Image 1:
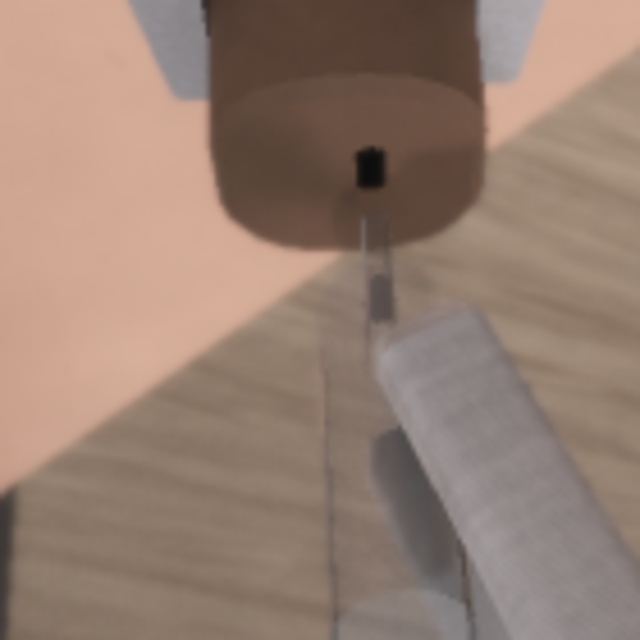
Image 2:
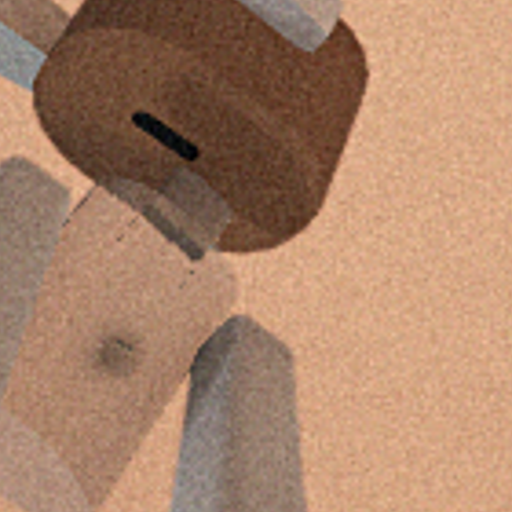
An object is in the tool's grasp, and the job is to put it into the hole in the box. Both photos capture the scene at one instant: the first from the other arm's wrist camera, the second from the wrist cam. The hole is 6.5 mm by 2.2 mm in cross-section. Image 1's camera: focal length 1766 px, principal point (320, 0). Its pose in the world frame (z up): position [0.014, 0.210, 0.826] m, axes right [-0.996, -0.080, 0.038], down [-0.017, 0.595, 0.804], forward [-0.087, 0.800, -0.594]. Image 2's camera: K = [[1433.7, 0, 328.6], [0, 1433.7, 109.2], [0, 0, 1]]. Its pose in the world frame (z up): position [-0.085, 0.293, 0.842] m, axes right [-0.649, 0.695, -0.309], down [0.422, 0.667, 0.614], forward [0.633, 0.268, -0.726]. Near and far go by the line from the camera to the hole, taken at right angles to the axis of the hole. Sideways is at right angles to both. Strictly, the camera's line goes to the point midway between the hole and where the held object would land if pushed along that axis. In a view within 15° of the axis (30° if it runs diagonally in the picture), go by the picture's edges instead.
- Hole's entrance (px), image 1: (371, 169)
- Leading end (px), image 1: (374, 233)
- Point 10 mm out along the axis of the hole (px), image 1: (379, 301)
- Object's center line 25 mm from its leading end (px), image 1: (398, 565)
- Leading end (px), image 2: (204, 191)
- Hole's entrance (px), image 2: (166, 135)
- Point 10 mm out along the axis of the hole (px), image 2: (121, 221)
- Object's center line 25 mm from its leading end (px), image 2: (42, 406)
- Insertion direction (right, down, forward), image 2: [0.26, -0.65, 0.71]
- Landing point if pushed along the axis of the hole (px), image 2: (214, 169)
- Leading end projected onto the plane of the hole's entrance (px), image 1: (372, 200)
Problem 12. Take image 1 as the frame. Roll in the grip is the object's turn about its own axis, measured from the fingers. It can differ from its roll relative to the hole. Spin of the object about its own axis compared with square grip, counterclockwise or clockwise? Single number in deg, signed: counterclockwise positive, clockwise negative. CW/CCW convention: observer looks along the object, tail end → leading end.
0
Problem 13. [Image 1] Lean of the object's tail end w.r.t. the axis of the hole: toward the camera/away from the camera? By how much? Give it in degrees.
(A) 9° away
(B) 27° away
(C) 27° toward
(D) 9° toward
D
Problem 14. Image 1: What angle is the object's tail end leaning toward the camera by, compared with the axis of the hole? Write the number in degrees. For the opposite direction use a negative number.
9
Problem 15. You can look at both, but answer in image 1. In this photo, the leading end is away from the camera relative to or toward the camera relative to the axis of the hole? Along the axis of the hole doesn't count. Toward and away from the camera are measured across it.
Away
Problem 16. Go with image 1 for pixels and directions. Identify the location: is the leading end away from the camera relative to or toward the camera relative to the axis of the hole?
Away
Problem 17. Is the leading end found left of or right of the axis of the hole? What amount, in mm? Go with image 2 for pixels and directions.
Right, 5 mm
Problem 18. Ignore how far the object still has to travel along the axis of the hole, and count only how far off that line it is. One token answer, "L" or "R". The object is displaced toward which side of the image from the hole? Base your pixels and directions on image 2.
R
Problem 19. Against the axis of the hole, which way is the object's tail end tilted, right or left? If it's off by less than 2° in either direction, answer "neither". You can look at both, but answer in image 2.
Left
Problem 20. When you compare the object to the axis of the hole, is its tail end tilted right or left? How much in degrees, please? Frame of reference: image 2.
Left, 9°
